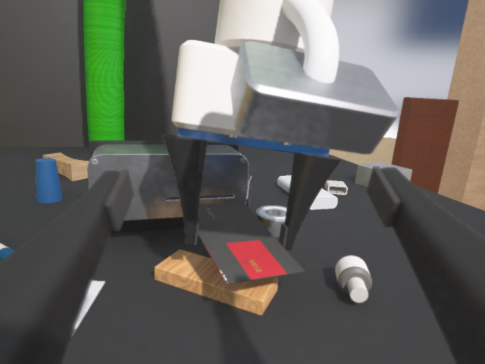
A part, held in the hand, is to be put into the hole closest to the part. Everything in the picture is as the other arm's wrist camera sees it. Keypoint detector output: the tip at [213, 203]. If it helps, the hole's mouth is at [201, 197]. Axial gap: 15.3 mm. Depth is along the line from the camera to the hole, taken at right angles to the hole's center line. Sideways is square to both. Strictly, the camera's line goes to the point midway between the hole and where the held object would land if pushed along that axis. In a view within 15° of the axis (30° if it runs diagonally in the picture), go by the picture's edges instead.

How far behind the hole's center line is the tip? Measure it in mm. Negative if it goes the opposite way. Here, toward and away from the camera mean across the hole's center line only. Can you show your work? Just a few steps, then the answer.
Tip at [213, 203], hole at [201, 197]
Gap along the axis ≈ 15.3 mm
Pushed straight in, it lands at [209, 197]
Its miss has a component of 4.1 px away from the viewer
Scale that way ≈ 1.13 px/mm
Offset = 4.1 / 1.13 = 3.6 mm
=> 3.6
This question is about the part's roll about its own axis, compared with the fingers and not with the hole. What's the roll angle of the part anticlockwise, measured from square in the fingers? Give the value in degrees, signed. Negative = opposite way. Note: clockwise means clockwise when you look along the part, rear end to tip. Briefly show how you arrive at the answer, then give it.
Across its tip, its midline runs from [181, 204] to [241, 203]
Square in the fingers, that would run from [181, 205] to [242, 202]
So it's rolled about 2° clockwise
=> -2
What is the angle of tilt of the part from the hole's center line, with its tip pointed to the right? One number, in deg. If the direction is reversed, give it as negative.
-3
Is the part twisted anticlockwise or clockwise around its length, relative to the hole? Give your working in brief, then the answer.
Across its tip, its midline runs from [181, 204] to [241, 203]
Matched to the hole, that would run from [181, 208] to [242, 199]
So it's rolled about 7° clockwise
=> clockwise
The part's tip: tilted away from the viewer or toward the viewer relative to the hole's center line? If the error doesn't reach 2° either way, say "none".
toward
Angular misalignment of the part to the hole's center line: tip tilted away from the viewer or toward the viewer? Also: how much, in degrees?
14° toward
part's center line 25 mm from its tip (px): [226, 220]
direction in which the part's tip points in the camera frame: [-0.44, -0.45, 0.78]
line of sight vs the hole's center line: 22°
